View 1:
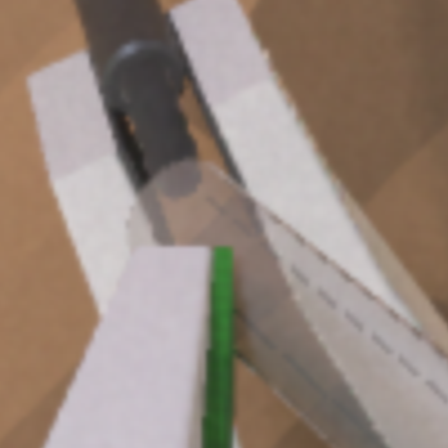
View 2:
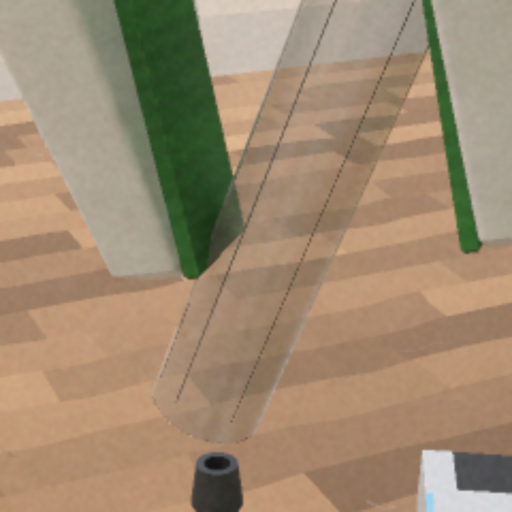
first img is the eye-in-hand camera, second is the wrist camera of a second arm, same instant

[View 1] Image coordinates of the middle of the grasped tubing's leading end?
(177, 215)

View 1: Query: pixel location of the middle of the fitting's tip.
(179, 178)

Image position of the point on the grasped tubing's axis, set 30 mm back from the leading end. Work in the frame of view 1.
(404, 412)

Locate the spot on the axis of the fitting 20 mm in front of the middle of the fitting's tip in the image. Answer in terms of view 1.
(229, 319)

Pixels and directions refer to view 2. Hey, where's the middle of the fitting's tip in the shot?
(217, 463)

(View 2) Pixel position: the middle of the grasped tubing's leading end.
(204, 409)

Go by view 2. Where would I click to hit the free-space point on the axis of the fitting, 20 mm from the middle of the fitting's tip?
(217, 249)

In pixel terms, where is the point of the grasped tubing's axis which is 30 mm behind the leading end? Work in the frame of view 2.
(337, 89)

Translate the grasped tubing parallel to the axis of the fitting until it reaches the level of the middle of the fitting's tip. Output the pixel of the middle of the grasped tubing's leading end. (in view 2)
(205, 461)

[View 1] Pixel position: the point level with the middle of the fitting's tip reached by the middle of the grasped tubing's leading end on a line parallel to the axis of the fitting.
(166, 181)

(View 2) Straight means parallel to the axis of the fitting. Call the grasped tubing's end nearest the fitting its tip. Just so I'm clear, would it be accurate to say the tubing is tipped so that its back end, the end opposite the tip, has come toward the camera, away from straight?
Yes

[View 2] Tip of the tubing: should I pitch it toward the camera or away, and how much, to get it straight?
Toward, 7°

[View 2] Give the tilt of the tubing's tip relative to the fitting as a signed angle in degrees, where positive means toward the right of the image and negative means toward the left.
-19°

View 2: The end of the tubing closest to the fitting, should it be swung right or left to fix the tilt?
It should be swung right.
